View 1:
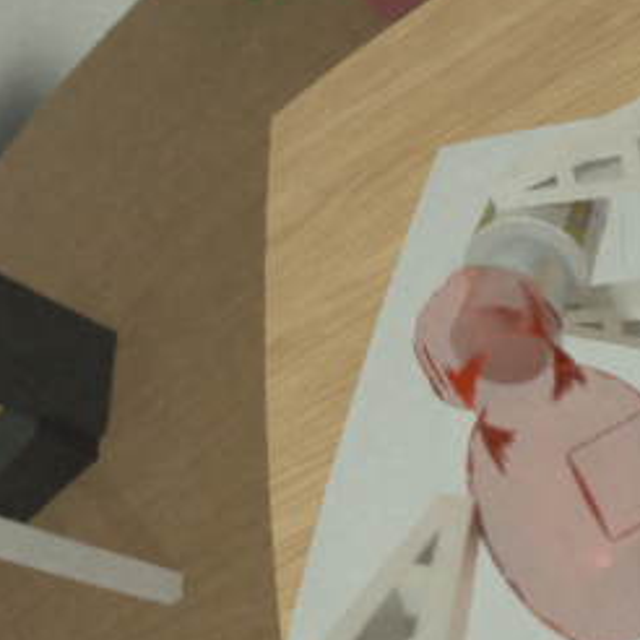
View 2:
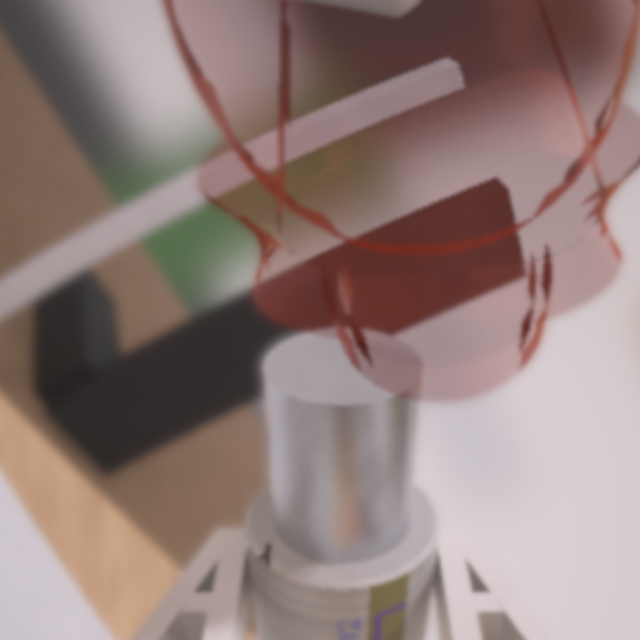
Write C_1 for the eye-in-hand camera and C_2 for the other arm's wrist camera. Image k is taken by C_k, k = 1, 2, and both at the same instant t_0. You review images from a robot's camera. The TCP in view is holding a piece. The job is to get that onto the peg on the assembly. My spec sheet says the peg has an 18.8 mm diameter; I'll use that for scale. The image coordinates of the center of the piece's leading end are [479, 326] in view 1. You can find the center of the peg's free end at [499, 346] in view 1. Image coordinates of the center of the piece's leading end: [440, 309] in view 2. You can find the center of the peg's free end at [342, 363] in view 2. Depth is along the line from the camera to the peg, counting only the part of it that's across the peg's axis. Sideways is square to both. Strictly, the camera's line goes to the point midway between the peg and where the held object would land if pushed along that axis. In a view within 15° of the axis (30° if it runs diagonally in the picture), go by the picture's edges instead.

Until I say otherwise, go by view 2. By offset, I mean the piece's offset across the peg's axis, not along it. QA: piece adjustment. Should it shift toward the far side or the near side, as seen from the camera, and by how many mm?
Far side, 1 mm
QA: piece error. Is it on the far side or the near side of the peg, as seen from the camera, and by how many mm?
Near side, 1 mm
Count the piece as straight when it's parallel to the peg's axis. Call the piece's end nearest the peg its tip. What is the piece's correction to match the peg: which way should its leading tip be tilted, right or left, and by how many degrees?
Left, 6.9 degrees
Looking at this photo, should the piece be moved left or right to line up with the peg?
It should be moved left.
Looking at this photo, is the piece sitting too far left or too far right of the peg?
It's sitting too far right.
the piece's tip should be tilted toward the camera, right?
yes
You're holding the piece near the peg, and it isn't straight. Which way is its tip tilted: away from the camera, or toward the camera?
away
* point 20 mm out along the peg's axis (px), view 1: [473, 423]
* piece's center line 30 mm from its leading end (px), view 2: [420, 110]
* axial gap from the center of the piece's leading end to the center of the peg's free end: 8 mm
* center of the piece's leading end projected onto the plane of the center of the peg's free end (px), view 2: [435, 371]
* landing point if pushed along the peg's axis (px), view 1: [490, 298]
